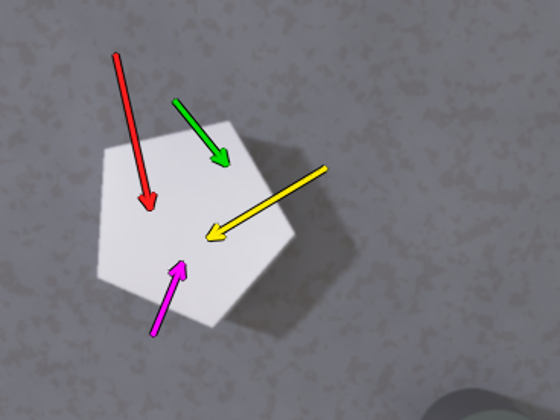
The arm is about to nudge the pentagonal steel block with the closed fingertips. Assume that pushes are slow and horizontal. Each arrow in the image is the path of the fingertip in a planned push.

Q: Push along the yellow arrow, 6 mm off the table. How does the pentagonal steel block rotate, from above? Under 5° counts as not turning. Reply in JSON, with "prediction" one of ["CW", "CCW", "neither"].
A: {"prediction": "CW"}
